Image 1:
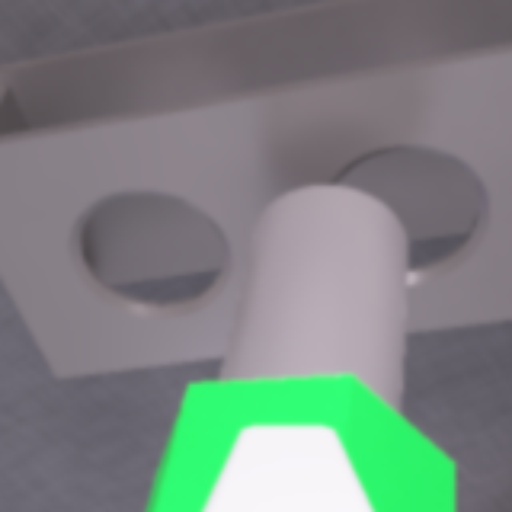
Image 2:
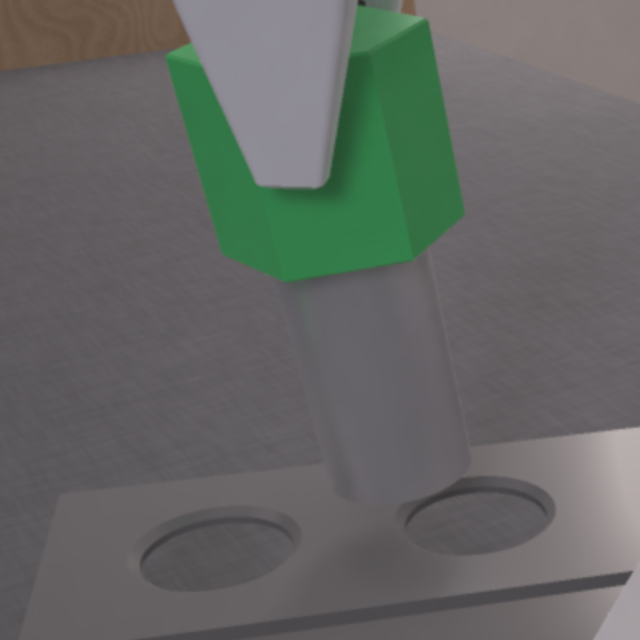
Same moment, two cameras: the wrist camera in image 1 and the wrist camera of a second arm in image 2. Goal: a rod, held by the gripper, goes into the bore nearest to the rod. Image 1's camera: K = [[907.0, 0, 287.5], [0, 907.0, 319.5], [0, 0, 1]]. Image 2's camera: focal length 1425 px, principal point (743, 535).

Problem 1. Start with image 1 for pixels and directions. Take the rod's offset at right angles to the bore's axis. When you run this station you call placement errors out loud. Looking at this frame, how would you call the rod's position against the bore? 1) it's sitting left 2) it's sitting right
1
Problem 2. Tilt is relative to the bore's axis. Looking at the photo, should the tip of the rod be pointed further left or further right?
It should be pointed further left.
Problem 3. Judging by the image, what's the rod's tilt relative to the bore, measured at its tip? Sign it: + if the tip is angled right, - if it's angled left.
5°
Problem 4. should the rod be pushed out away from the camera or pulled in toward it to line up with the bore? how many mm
pushed out away from the camera, 2.0 mm
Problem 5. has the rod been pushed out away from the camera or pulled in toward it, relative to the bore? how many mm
pulled in toward the camera, 2.0 mm
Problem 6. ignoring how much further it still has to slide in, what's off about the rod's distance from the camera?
it's too close
